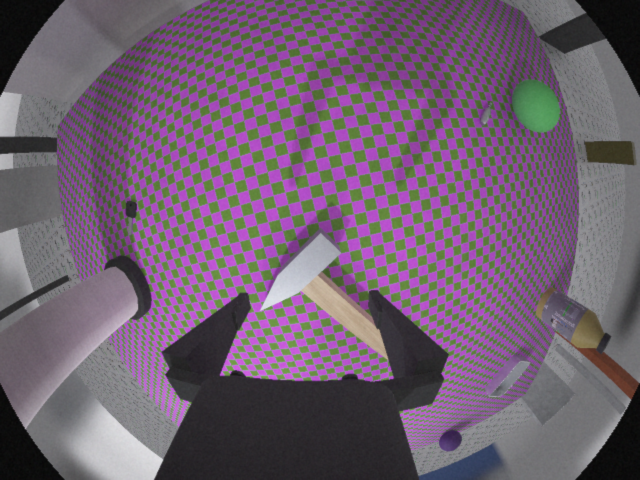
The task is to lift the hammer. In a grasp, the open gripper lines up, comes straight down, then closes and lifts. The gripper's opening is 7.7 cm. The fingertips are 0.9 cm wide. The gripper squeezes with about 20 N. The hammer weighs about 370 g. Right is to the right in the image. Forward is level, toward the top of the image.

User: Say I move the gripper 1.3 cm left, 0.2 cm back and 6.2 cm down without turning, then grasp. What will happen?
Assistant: It's held firmly, and lifts cleanly.

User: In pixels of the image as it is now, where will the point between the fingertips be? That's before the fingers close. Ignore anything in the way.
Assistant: (297, 268)

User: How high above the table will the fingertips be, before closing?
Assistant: 1.3 cm
